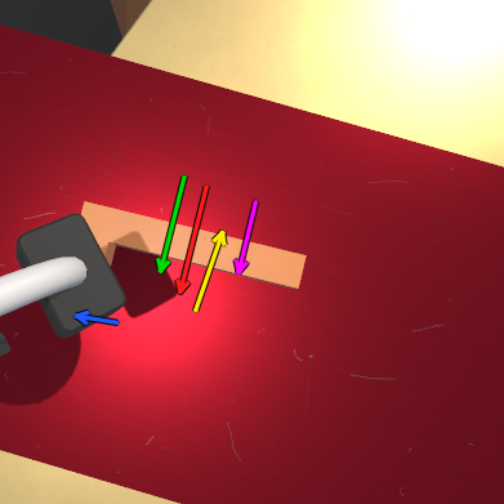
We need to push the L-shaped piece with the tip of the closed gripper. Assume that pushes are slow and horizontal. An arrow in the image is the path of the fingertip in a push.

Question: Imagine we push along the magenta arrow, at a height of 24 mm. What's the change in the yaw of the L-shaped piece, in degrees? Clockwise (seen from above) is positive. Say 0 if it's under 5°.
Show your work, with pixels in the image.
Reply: The push goes from (255, 201) to (238, 271).
In the image, it goes mostly down.
The center of mass is at (164, 254).
The push's line passes right of the center of mass.
Pushing down, right of the center of mass, turns it clockwise.
Answer: 15
